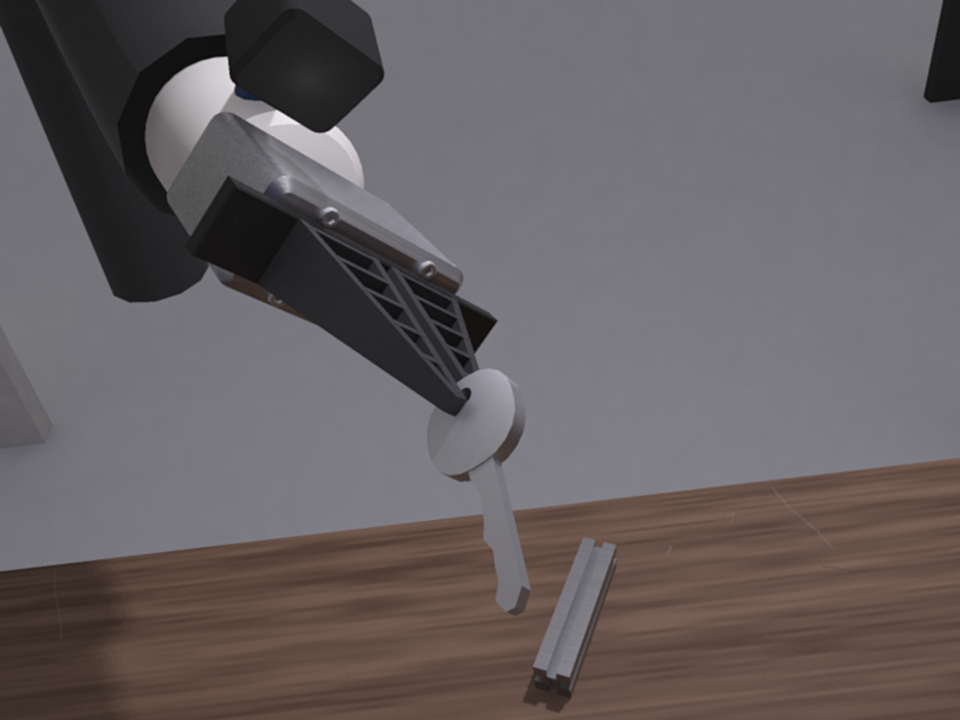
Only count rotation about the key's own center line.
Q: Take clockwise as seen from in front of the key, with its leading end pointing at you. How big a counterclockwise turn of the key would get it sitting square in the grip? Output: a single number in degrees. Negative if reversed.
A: 5

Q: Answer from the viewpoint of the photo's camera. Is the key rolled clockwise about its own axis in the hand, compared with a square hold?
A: Yes

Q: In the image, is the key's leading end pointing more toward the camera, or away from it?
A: Toward

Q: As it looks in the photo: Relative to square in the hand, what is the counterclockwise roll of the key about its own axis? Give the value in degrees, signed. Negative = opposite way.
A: -5
